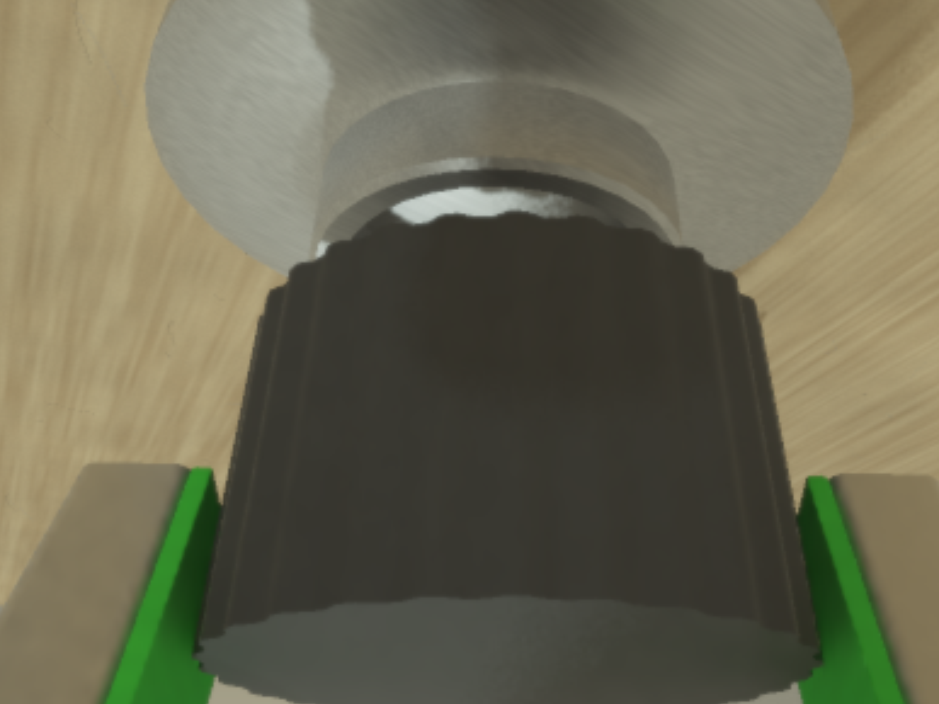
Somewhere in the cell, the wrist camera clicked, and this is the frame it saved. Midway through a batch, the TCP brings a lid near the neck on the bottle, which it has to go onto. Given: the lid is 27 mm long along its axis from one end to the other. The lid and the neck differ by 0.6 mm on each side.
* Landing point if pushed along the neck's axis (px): (510, 242)
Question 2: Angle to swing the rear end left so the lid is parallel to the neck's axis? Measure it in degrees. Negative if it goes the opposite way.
0
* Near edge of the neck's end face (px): (497, 169)
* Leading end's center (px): (509, 350)
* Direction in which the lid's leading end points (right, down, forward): [0.01, -0.76, 0.65]
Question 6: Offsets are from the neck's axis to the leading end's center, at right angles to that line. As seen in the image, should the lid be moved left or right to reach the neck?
Left
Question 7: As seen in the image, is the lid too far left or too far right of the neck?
Too far right
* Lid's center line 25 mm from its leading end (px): (507, 648)
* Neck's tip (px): (496, 277)
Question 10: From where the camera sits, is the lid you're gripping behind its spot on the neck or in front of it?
In front
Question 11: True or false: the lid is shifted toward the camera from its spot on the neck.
True
